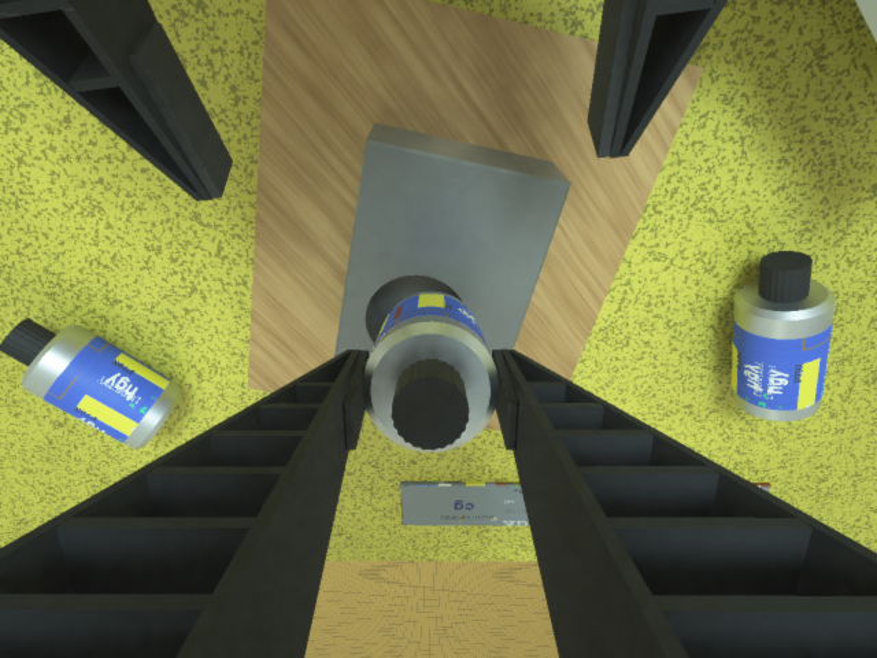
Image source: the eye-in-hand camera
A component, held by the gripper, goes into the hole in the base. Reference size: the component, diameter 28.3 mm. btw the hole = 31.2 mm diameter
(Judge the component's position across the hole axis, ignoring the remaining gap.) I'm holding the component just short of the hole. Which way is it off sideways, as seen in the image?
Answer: Right.
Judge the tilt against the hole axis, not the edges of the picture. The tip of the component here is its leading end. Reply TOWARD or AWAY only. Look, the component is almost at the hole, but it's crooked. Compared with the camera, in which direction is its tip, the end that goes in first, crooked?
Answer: AWAY
